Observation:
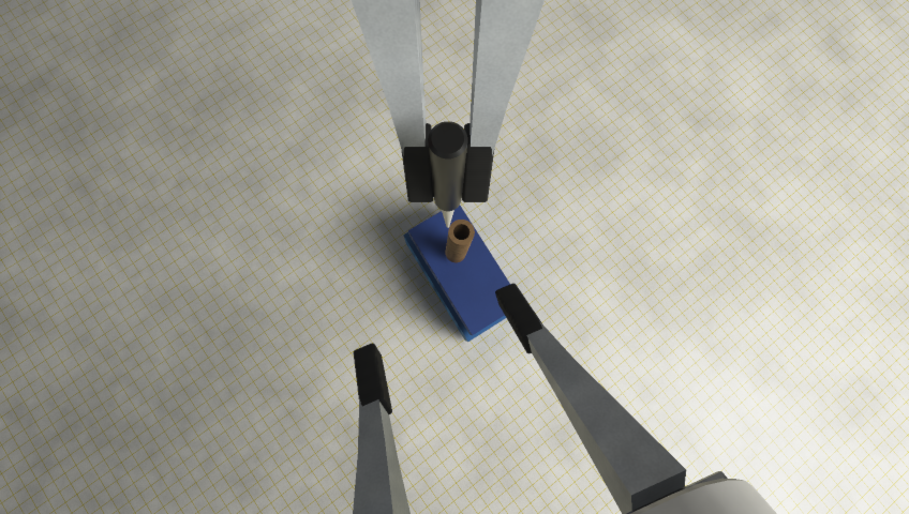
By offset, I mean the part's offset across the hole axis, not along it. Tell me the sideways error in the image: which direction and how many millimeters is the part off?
Left, 7.4 mm

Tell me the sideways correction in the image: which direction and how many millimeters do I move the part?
Right, 7.4 mm

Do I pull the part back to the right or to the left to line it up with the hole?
right

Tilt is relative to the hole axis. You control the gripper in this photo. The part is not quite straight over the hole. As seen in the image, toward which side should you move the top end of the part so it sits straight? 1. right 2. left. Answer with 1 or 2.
1

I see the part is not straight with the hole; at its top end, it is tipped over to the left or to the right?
It is tipped to the left.

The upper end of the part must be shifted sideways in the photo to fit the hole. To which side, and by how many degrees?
Right, 2°
